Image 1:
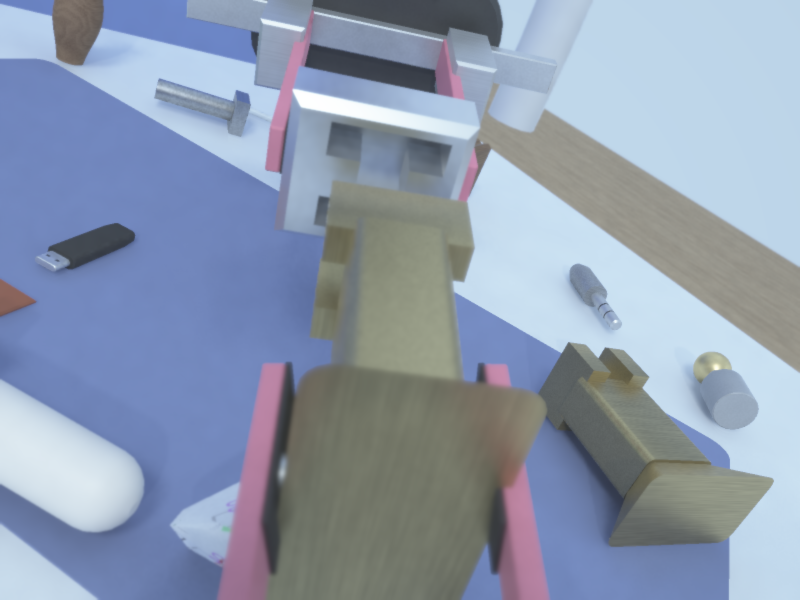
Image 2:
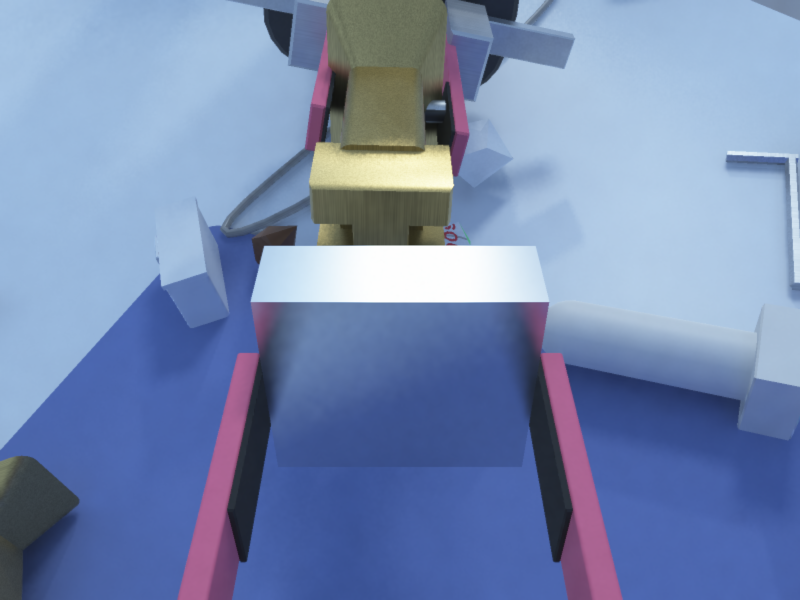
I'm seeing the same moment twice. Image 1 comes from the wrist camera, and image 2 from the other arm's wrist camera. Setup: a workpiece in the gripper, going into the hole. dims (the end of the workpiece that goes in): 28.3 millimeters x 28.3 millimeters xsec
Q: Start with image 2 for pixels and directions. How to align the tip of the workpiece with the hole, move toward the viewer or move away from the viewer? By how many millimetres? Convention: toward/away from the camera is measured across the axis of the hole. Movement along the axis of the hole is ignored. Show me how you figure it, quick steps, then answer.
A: Image 2: tip at (380, 247), hole at (388, 323)
Image 1: tip at (388, 243), hole at (380, 186)
Let g be the gap along the axis, d the offset away from image 2's camera, and s the offset to the right in image 2
s ≈ -2.0 mm
In image 2 it looks 15.7 mm out along the axis: 0.66 g - 0.75 d - 0.01 s = 15.7
In image 1 it looks 12.3 mm out along the axis: 0.5 g + 0.86 d - 0.13 s = 12.3
Solving: g = 23.9 mm, d = 0.1 mm
Answer: 0.1 mm toward
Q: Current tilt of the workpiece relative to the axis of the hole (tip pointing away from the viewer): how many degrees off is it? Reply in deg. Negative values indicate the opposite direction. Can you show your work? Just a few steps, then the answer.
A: Tip at (380, 247)
50 mm back along its center line: (384, 135)
If it were straight, that would be at (384, 135)
The difference has a component of 0.0 px toward the viewer
At about 3.53 px/mm, that's 0.0 / 3.53 = 0.0 mm
Its rear end leans asin(0.0 / 50) = 0° that way
Answer: 0
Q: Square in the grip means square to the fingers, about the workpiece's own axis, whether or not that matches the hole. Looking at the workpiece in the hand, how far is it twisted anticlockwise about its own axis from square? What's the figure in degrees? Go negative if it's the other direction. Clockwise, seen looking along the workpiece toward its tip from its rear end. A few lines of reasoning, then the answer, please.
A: Across its tip, its midline runs from (315, 246) to (445, 248)
Square in the fingers, that would run from (315, 236) to (443, 257)
So it's rolled about 10° clockwise
Answer: -10
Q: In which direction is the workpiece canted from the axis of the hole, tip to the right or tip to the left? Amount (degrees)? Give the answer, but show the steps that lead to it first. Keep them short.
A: Tip at (380, 247)
50 mm back along its center line: (384, 135)
If it were straight, that would be at (384, 135)
The difference has a component of 0.0 px to the right
At about 3.86 px/mm, that's 0.0 / 3.86 = 0.0 mm
Its rear end leans asin(0.0 / 50) = 0° that way
Answer: 0°
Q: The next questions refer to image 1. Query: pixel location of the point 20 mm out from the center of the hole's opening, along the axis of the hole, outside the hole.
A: (379, 231)
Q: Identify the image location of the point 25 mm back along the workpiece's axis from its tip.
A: (388, 316)
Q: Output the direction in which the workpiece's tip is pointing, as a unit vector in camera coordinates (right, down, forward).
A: [-0.01, -0.62, 0.78]
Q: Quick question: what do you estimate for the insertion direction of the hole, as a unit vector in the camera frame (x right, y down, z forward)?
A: [-0.01, -0.62, 0.78]
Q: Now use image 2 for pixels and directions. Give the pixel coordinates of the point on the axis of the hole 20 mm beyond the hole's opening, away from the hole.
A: (390, 258)
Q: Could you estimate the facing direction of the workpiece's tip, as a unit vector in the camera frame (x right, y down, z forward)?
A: [0.00, 0.63, -0.77]
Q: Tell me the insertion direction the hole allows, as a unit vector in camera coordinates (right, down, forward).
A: [0.00, 0.63, -0.77]
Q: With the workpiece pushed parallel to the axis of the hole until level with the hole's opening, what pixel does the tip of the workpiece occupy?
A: (377, 324)
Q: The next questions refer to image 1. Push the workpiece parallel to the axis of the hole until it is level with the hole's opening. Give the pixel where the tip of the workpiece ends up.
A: (388, 188)
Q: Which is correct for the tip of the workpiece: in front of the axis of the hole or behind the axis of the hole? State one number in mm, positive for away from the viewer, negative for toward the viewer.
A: 0.5
